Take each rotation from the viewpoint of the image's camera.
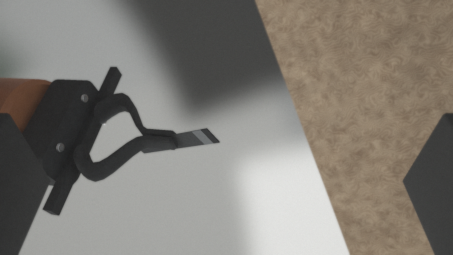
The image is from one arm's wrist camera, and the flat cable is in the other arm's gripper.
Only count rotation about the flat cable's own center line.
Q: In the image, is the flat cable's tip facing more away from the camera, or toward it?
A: toward
